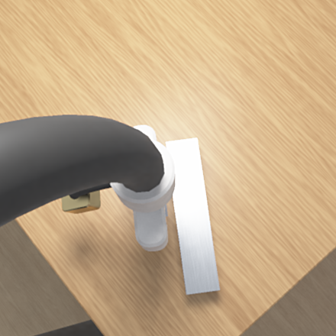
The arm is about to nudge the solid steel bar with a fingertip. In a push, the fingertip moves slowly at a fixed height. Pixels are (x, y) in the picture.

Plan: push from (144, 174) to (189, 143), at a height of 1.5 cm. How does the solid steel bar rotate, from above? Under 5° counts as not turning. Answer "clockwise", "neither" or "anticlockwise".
clockwise
